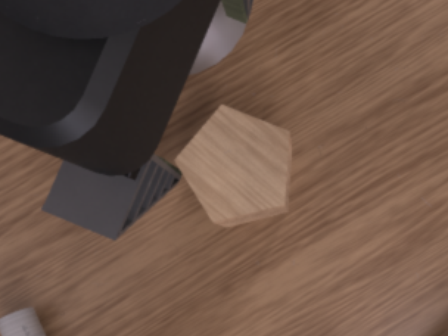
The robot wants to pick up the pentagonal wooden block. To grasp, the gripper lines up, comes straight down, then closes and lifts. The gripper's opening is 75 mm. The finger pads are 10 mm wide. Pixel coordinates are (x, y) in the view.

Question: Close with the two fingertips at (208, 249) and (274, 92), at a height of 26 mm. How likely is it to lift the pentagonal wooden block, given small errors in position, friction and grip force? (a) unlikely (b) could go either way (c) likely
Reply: c
